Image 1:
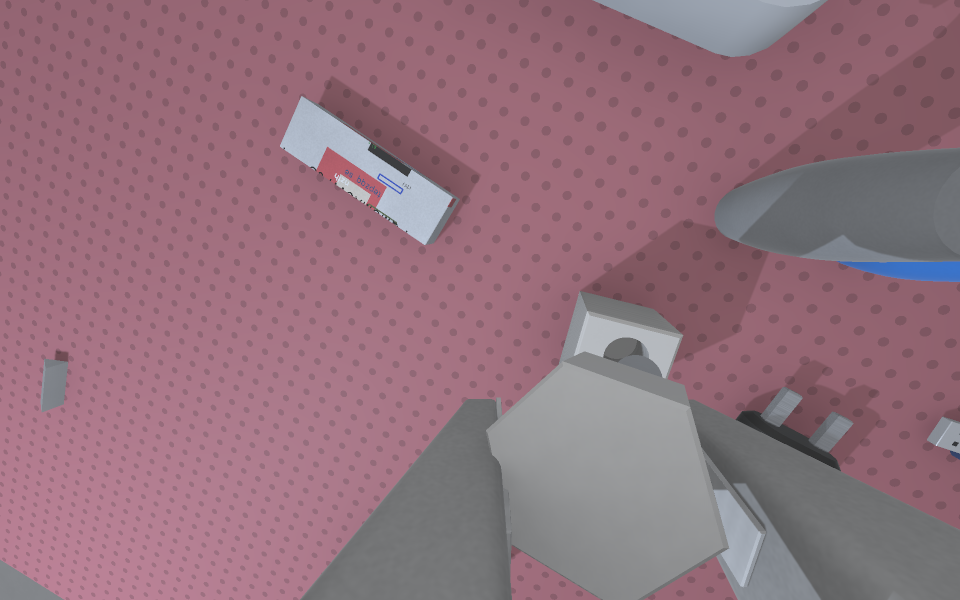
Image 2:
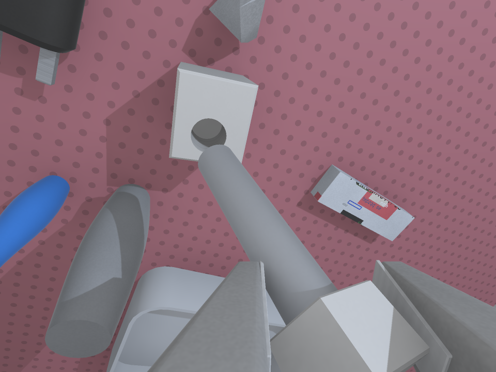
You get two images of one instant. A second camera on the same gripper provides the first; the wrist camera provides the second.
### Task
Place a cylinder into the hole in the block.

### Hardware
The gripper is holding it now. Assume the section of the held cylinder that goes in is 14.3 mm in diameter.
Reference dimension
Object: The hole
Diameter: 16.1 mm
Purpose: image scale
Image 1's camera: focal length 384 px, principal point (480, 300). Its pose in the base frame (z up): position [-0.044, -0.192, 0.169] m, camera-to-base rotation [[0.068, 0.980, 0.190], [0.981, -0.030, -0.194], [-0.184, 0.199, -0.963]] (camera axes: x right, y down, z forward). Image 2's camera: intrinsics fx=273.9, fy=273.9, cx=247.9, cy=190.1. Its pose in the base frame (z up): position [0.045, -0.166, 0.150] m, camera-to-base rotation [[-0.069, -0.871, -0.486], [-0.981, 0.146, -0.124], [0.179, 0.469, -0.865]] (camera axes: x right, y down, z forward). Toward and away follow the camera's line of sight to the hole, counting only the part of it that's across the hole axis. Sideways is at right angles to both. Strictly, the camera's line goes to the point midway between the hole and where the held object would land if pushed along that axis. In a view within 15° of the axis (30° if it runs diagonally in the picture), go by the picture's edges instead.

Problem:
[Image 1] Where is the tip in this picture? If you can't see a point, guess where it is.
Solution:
(637, 377)

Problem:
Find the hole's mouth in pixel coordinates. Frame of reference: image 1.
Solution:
(625, 358)

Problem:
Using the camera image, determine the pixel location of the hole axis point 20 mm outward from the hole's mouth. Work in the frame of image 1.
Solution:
(637, 380)

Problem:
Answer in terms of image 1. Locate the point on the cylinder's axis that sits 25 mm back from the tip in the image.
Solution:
(630, 392)

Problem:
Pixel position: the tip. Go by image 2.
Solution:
(214, 158)

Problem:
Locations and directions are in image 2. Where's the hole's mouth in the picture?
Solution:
(208, 136)

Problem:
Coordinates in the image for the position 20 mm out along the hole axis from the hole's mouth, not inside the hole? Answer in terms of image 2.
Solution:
(211, 151)

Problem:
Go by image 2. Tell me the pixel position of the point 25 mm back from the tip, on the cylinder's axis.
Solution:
(240, 198)

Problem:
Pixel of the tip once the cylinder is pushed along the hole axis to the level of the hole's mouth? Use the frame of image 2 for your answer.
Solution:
(210, 140)

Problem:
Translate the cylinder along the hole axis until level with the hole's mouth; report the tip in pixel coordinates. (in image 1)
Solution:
(624, 353)

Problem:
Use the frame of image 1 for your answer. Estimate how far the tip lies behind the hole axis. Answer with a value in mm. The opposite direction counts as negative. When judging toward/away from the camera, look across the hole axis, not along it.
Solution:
-2.0

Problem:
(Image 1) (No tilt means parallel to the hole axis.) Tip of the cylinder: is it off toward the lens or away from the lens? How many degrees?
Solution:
Away from the lens, 19°

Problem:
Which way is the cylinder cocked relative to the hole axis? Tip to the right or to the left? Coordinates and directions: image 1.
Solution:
Right

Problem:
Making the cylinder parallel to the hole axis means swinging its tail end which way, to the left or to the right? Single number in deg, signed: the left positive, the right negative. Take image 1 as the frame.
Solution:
-7
